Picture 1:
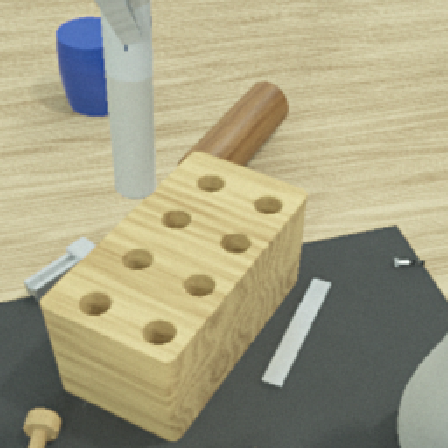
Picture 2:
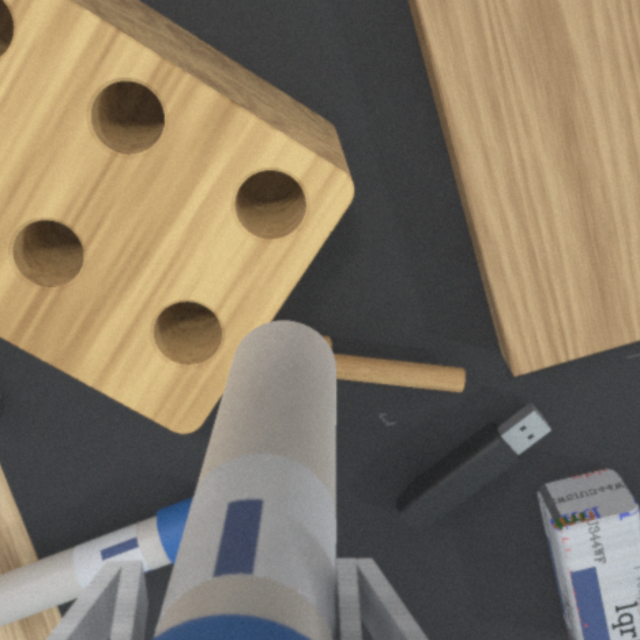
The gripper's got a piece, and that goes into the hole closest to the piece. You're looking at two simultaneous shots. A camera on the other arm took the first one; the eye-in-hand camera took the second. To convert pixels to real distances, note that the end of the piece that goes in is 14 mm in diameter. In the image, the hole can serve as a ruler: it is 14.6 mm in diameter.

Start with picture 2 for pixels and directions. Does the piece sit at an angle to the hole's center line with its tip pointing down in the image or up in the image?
Down

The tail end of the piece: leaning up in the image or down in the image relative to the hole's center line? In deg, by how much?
Up, 2°

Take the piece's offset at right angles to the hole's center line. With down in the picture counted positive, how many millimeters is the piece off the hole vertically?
3.2 mm

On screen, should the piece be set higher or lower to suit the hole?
higher

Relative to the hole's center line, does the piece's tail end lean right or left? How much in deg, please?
Left, 3°

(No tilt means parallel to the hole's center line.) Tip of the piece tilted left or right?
Right
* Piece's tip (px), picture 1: [135, 188]
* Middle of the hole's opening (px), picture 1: [159, 331]
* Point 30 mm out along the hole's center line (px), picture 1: [154, 279]
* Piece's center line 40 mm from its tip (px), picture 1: [129, 71]
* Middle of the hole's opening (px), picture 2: [270, 206]
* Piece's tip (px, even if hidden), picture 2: [284, 367]
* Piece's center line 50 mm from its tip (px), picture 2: [254, 577]
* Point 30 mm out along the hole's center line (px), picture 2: [270, 248]
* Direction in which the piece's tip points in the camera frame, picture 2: [0.03, -0.28, 0.96]
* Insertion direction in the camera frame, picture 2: [-0.03, -0.33, 0.95]
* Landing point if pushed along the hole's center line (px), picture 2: [281, 221]
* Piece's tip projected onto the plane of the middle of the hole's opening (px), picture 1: [151, 335]

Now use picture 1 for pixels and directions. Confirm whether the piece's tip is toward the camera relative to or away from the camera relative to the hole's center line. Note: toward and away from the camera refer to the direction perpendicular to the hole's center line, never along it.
Toward

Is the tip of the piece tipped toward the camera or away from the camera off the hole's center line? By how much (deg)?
Toward, 3°
